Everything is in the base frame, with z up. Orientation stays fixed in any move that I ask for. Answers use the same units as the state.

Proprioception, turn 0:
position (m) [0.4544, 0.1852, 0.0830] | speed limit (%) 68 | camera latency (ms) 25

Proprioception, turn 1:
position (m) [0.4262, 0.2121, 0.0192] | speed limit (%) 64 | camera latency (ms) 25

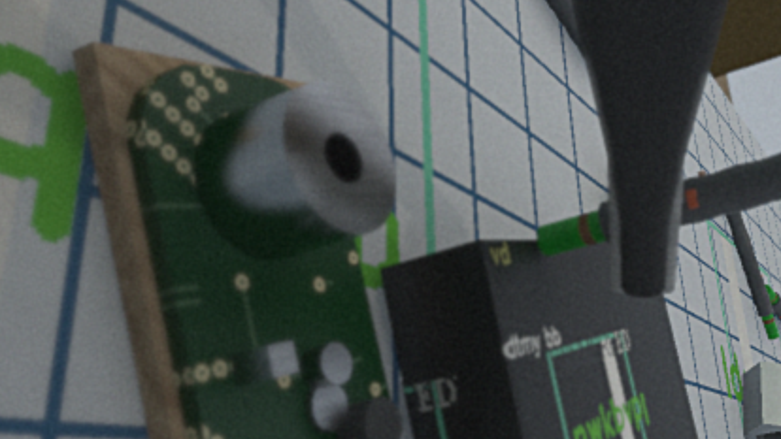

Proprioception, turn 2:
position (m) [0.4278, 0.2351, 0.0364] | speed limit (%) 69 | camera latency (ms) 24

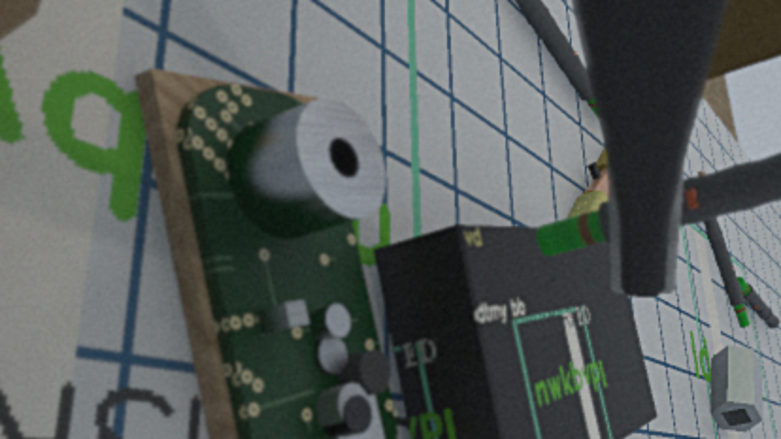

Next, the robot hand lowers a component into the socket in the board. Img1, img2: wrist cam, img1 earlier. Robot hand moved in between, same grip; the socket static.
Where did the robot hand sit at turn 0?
[0.4544, 0.1852, 0.0830]
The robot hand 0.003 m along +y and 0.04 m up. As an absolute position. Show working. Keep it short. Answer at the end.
Now at [0.4278, 0.2351, 0.0364]
Move by [0.0000, 0.0030, 0.0400]
x: 0.4278 + 0.0000 = 0.4278
y: 0.2351 + 0.0030 = 0.2381
z: 0.0364 + 0.0400 = 0.0764
Final answer: [0.4278, 0.2381, 0.0764]
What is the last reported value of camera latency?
24 ms
